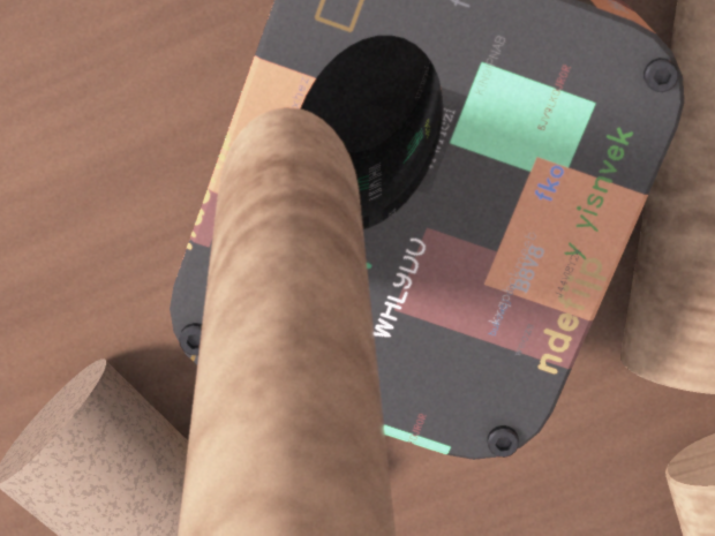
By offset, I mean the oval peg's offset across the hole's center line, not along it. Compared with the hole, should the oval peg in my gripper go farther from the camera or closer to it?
It should go closer to the camera.
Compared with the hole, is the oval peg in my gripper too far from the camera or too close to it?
It's too far from the camera.
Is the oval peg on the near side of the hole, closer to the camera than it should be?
No
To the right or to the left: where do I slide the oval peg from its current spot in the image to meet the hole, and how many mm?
To the right, 9.6 mm
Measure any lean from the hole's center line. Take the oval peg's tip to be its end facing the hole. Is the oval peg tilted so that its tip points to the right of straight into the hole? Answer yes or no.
no
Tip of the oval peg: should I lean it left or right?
Right.
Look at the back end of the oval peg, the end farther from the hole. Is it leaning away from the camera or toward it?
Away
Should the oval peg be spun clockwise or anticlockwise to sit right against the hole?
clockwise
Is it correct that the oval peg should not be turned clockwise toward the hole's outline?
No
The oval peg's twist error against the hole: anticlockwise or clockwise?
The twist error is anticlockwise.
